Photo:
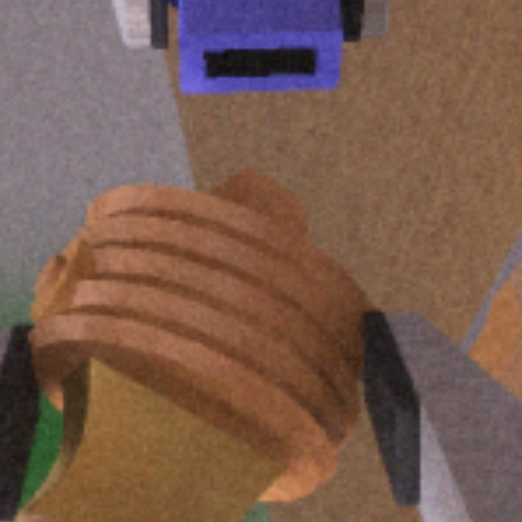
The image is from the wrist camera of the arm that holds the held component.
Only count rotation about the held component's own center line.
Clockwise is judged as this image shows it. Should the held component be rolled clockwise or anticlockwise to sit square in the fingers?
Anticlockwise
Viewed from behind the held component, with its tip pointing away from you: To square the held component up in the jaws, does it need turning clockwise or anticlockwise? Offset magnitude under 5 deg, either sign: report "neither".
Anticlockwise
